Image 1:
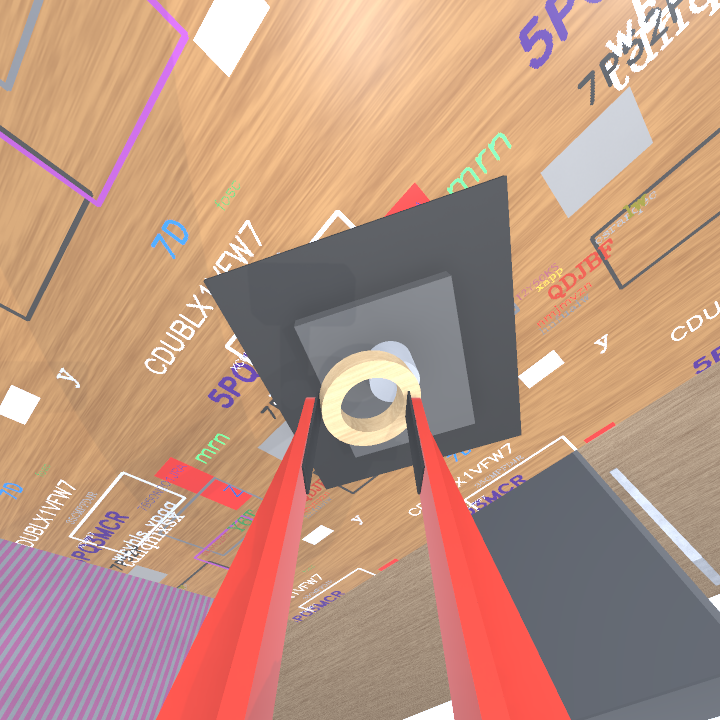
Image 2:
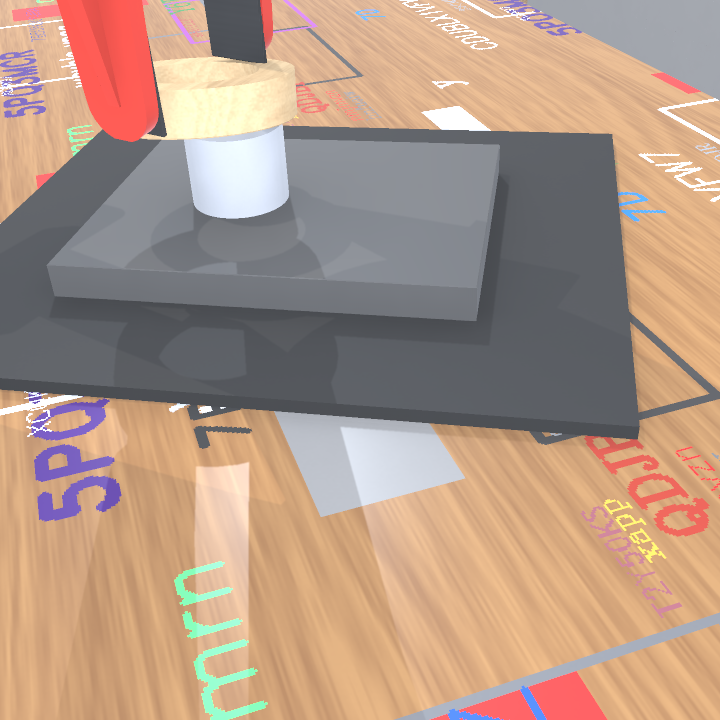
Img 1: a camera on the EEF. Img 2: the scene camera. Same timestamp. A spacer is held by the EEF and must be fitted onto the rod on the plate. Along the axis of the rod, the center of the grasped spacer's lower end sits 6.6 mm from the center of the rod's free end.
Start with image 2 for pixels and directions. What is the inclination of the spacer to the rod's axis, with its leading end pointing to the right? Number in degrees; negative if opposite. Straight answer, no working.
-2.1
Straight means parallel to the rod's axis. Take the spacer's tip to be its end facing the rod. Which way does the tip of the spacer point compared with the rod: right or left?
Left
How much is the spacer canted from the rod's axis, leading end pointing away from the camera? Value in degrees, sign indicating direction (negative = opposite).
-8.4
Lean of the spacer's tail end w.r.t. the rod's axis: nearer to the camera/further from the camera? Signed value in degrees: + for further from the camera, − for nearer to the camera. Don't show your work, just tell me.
8.4
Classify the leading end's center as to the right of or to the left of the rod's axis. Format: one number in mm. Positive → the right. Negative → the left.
-7.7
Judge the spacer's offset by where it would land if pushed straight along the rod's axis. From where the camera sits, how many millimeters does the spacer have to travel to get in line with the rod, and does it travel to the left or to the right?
7.7 mm, to the right
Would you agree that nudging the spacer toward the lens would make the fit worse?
Yes
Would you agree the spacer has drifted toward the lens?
Yes
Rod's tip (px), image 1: [395, 382]
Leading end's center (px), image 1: [367, 393]
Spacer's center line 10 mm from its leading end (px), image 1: [372, 405]
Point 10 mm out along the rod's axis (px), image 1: [398, 393]
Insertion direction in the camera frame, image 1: [-0.09, -0.51, 0.85]
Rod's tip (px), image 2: [232, 122]
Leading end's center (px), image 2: [200, 117]
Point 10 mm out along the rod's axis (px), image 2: [227, 84]
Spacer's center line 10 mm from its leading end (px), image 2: [195, 74]
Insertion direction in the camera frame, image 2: [0.04, 0.82, 0.57]
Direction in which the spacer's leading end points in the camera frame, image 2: [0.03, 0.90, 0.44]
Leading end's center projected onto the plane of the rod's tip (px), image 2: [203, 143]
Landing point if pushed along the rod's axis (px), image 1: [366, 385]
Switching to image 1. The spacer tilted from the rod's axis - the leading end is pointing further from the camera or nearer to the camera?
Further
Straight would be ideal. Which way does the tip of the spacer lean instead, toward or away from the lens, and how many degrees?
Away from the lens, 1.7°
